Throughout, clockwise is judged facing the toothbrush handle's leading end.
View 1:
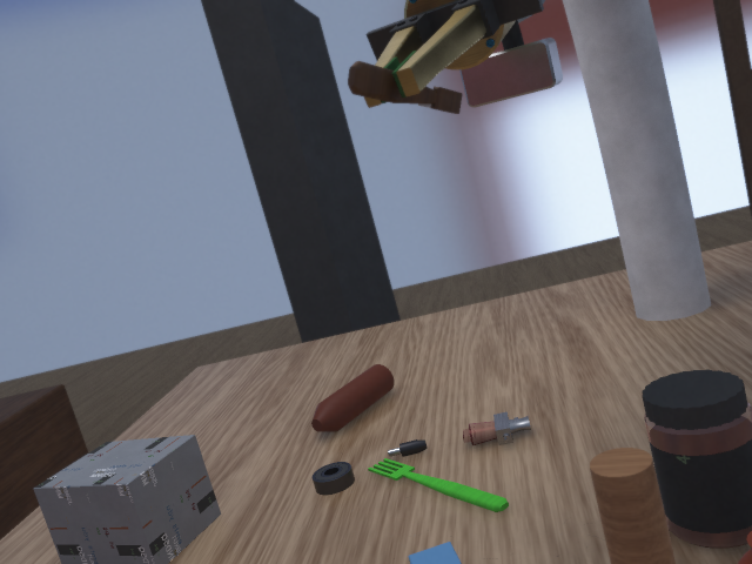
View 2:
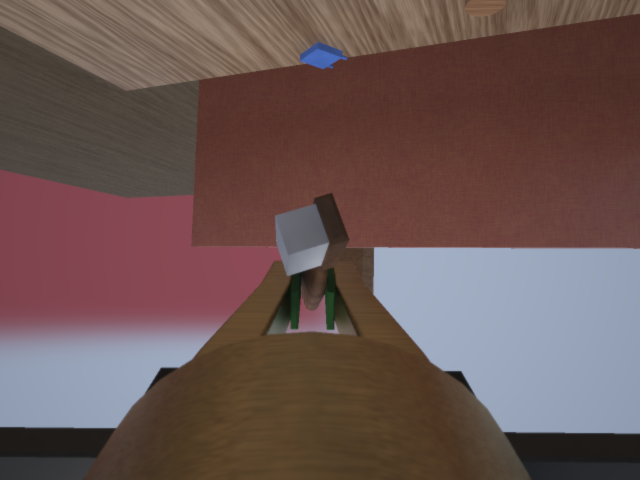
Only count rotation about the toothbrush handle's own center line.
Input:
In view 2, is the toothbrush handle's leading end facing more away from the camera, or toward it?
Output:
Away
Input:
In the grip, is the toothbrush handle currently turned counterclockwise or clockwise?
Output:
Clockwise
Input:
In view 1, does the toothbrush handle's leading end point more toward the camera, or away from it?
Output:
Toward
